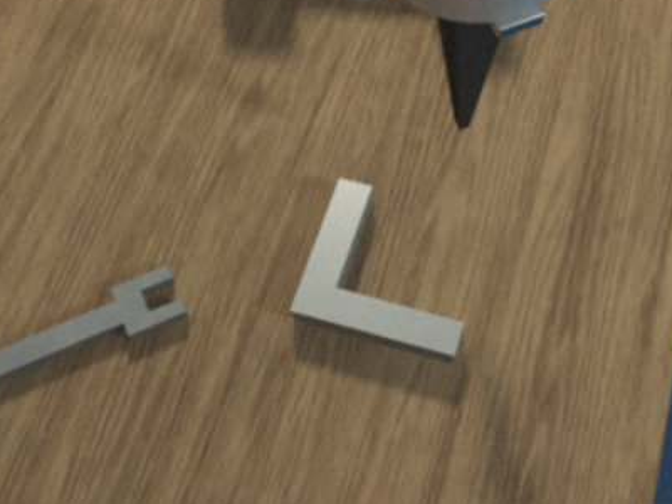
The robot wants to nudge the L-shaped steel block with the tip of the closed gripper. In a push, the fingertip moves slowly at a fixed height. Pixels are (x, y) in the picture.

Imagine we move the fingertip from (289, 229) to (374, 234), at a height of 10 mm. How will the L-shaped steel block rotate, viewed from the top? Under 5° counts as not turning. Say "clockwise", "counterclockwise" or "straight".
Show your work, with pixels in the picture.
In the picture, it goes mostly right.
The center of mass is at (360, 285).
The push's line passes above the center of mass.
Pushing right, above the center of mass, turns it clockwise.
Answer: clockwise
